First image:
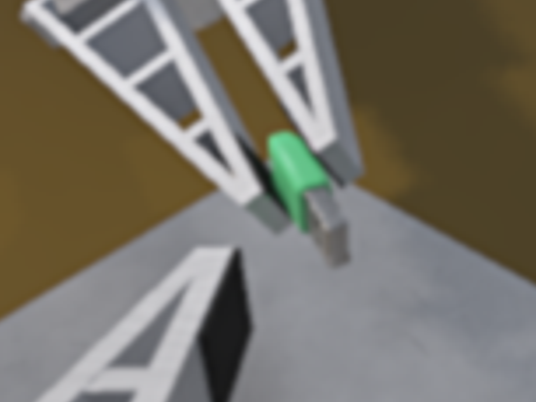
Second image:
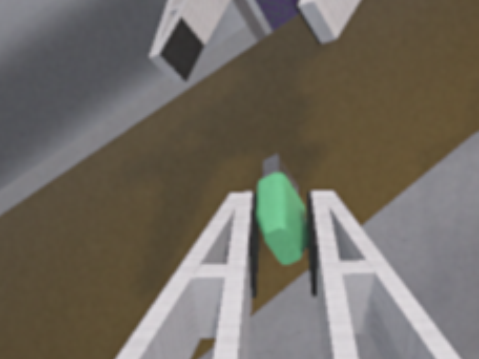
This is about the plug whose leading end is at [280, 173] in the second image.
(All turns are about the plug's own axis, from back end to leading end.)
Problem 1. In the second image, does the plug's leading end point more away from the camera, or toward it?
away

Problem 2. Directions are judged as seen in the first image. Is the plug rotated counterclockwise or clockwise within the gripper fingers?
clockwise
